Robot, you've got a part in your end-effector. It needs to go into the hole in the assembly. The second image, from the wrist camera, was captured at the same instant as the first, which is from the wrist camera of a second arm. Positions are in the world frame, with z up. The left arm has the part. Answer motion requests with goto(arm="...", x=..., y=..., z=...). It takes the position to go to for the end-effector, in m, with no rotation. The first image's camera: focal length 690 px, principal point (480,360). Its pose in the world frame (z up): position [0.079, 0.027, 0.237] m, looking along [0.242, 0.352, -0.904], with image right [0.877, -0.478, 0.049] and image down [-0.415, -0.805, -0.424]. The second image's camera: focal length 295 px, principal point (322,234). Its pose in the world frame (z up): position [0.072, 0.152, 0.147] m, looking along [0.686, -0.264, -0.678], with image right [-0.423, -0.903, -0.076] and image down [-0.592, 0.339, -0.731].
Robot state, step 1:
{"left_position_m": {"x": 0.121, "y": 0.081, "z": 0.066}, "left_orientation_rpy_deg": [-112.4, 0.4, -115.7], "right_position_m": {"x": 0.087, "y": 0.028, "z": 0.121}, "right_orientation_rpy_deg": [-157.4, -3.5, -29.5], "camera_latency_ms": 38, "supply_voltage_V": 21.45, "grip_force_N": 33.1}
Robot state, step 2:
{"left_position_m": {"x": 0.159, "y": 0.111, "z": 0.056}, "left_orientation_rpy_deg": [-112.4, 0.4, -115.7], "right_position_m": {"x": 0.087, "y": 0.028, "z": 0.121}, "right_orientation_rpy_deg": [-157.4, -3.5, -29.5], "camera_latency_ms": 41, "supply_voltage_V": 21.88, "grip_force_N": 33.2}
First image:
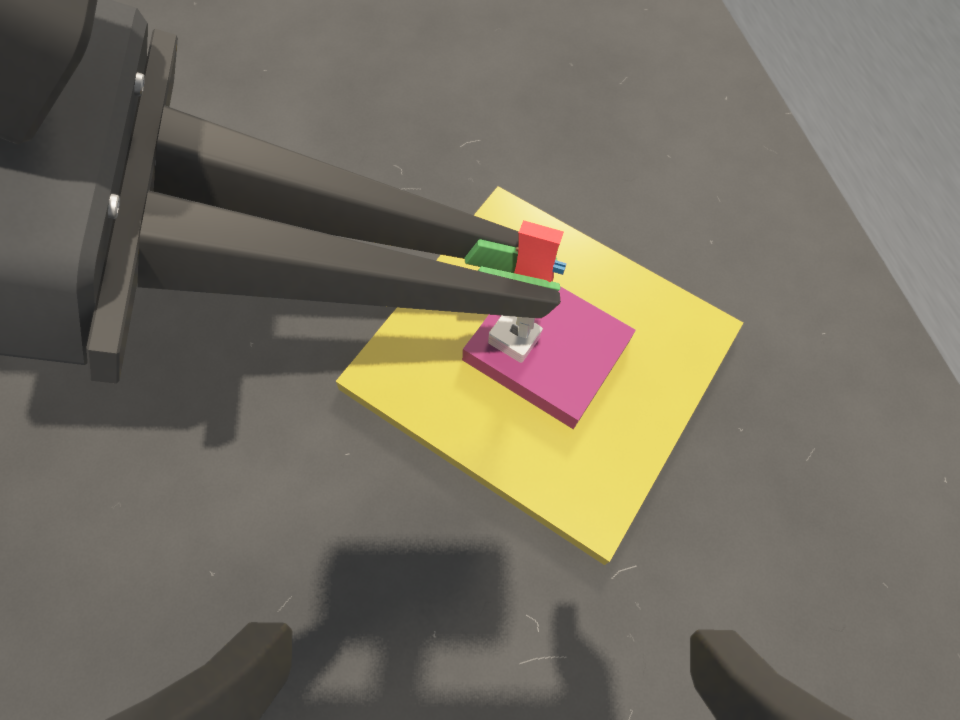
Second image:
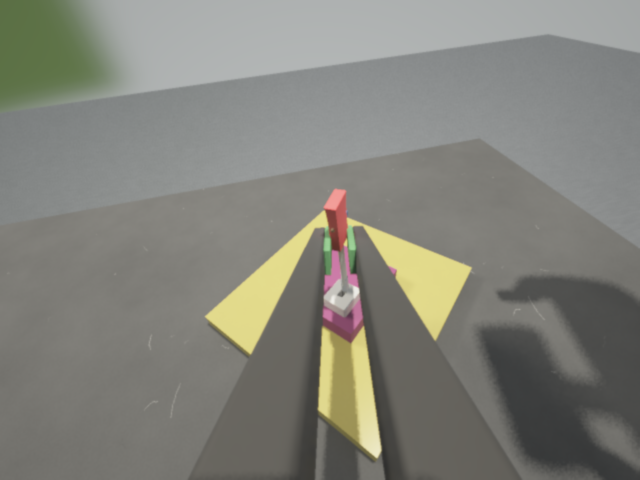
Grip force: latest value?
33.2 N
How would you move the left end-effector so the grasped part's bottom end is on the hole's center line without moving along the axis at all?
goto(arm="left", x=0.158, y=0.114, z=0.056)
